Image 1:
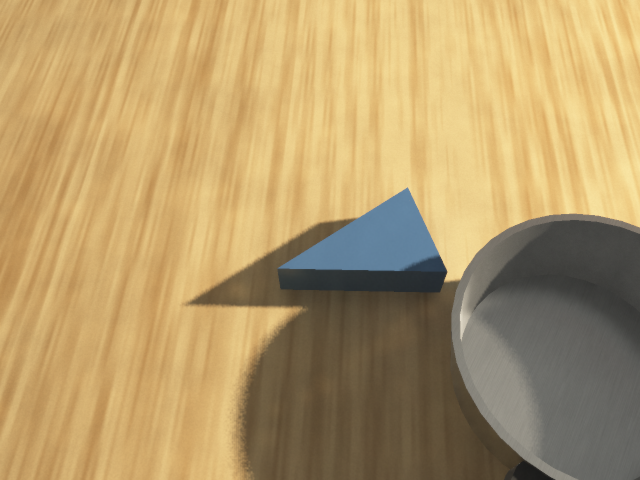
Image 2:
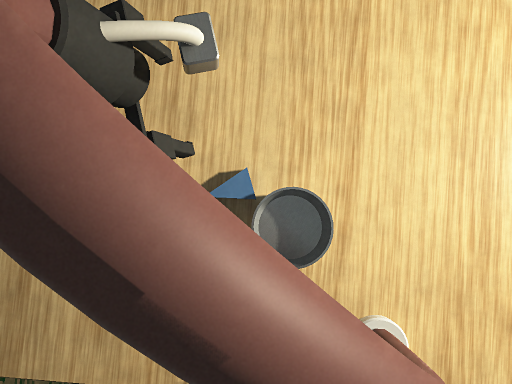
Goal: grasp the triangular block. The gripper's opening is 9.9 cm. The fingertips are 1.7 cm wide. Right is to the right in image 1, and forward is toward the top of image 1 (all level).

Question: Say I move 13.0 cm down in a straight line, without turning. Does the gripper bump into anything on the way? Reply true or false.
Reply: false
